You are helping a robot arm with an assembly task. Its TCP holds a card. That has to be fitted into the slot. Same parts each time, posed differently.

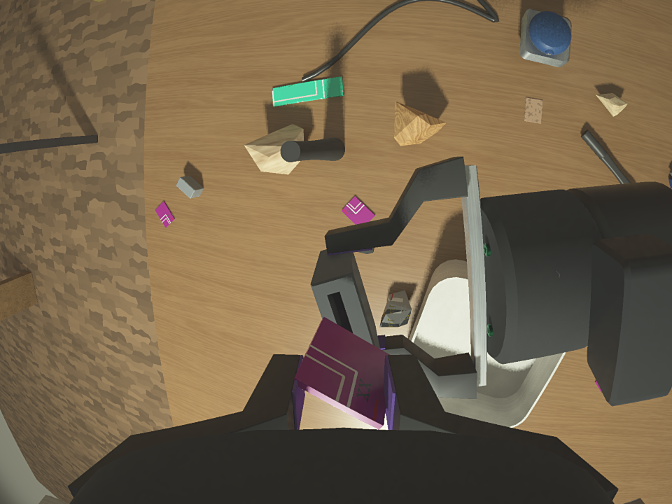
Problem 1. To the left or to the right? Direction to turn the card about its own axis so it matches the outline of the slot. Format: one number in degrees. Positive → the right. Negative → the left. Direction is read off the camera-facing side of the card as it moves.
43

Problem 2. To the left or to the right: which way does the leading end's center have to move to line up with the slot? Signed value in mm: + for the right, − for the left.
-3.4

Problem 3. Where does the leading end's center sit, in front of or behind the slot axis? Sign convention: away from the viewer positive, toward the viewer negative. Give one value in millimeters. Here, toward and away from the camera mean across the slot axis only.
-0.9

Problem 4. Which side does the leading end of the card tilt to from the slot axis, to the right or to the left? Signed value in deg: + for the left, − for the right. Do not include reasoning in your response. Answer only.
-9

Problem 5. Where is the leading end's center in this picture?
(356, 338)

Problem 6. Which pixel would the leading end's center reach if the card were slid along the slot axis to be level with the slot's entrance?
(355, 326)

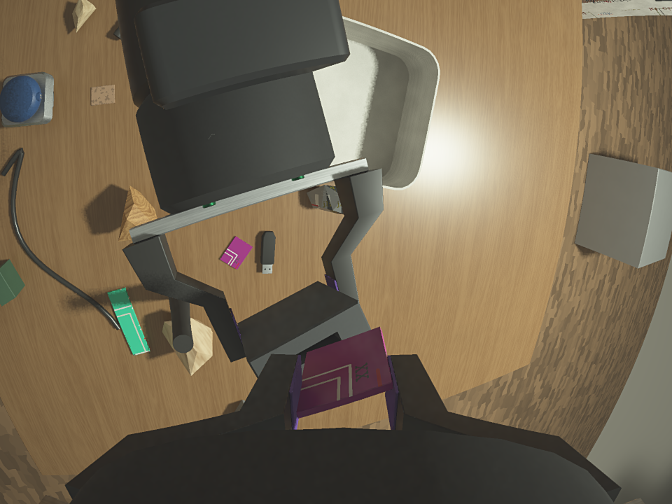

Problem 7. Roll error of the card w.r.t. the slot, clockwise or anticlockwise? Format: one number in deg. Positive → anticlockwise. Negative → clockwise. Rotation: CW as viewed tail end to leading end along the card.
-2

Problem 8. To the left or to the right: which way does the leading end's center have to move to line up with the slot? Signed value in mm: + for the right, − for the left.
-9.6

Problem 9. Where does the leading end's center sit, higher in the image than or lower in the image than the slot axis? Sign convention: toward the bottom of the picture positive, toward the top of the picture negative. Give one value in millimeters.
-6.8

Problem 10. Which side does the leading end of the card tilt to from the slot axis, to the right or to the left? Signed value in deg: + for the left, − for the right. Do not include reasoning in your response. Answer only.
-19

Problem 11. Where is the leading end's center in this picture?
(344, 342)

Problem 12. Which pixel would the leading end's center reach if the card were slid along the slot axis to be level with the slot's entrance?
(333, 333)

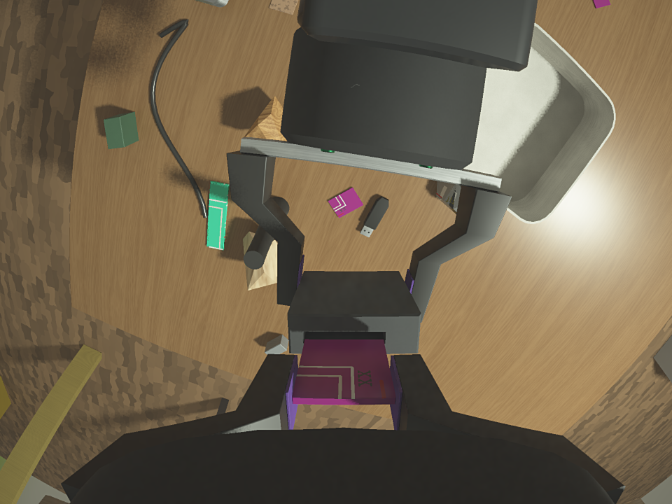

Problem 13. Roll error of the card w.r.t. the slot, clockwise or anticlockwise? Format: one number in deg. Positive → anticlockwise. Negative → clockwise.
0

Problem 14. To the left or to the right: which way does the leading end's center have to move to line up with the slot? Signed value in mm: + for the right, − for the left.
0.0

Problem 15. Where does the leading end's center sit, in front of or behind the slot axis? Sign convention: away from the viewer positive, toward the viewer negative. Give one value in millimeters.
0.0

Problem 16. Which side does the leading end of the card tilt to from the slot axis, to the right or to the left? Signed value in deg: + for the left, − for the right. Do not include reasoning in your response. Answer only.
0

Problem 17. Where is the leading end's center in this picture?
(344, 342)

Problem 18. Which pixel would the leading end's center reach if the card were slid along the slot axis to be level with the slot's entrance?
(344, 337)
